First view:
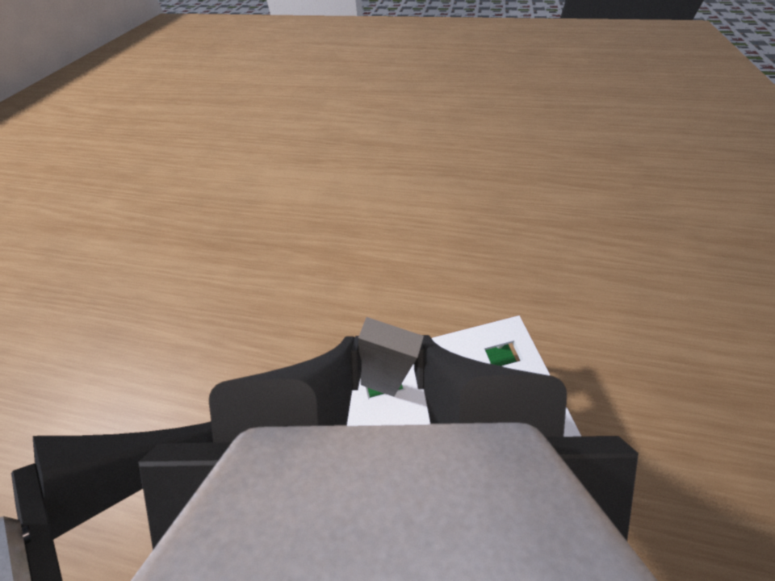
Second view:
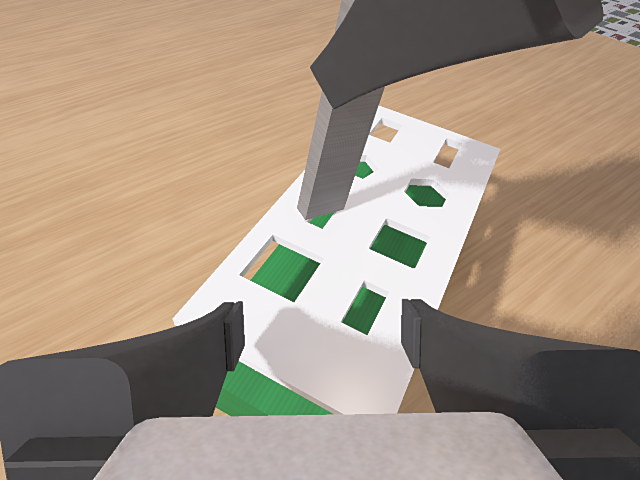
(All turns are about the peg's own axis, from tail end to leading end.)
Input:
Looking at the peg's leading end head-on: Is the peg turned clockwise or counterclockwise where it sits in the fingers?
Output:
counterclockwise
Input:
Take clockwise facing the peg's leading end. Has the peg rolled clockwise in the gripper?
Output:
no
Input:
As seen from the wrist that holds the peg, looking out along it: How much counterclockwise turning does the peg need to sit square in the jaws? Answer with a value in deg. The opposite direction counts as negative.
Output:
18.9
